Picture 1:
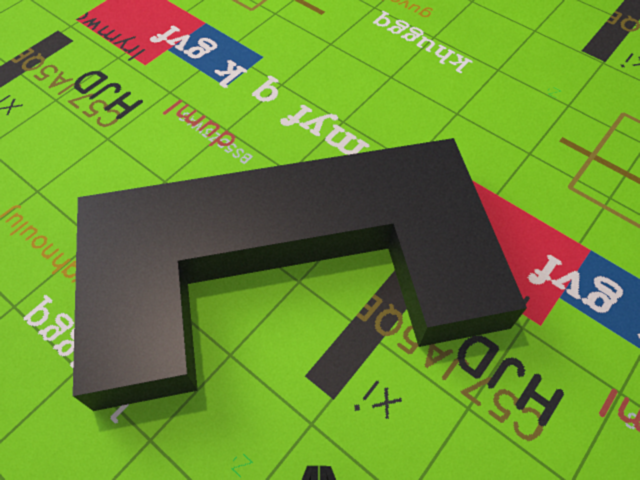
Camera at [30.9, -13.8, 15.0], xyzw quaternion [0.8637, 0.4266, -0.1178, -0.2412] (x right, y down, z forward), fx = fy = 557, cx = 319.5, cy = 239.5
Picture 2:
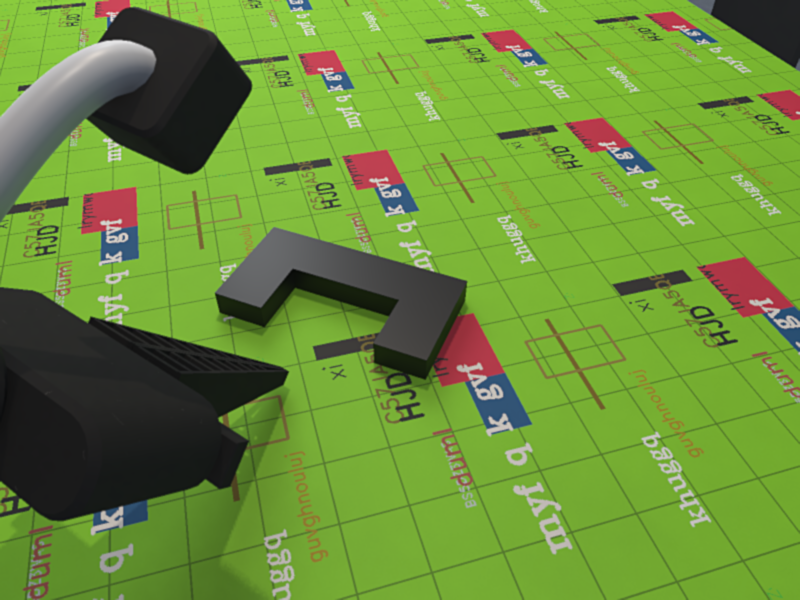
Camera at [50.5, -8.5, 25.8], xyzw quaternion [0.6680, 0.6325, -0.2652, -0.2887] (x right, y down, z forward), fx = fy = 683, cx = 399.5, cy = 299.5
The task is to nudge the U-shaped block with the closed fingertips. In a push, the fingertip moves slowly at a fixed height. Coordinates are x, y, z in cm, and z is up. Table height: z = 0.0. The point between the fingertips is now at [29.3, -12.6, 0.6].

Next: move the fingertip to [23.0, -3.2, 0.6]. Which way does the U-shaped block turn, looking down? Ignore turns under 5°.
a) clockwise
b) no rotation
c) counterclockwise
c
